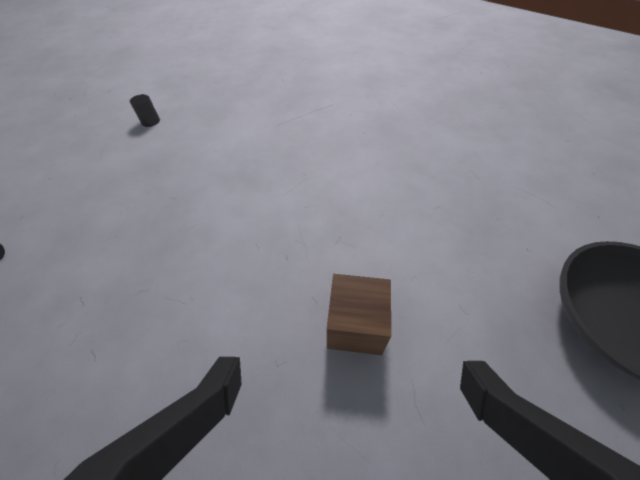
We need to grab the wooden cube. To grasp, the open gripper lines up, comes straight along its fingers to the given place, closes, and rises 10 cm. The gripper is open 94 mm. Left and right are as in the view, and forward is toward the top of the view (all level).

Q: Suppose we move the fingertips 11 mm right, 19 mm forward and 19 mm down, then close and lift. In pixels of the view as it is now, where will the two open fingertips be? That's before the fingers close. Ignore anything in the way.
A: (275, 341) and (459, 344)

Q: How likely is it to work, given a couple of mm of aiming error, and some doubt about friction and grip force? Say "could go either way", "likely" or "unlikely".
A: unlikely

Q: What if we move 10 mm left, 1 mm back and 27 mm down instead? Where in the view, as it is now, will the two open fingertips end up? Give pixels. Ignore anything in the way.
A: (232, 385) and (421, 389)

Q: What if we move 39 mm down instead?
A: (257, 388) and (435, 392)

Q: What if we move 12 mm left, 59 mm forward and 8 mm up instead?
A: (231, 248) and (412, 249)

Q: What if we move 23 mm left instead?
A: (187, 370) and (405, 374)

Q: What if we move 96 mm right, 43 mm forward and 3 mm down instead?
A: (439, 283) and (625, 285)

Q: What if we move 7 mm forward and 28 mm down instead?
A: (255, 369) and (437, 372)

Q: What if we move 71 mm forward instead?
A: (259, 238) and (427, 239)
